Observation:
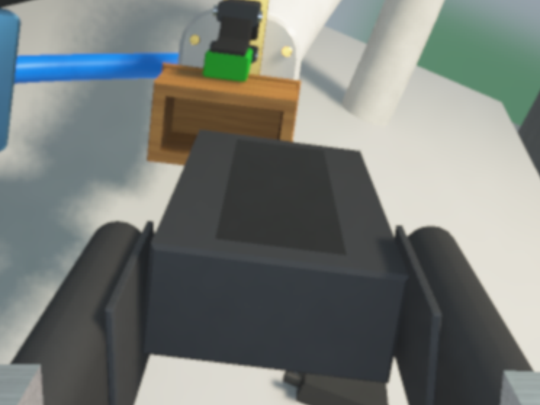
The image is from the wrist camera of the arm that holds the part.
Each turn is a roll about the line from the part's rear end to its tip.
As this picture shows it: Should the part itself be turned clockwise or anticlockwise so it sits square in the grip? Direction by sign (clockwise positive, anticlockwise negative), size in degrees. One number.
-7
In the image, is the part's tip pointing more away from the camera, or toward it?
Away
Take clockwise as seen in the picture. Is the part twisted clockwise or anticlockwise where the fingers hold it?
Clockwise
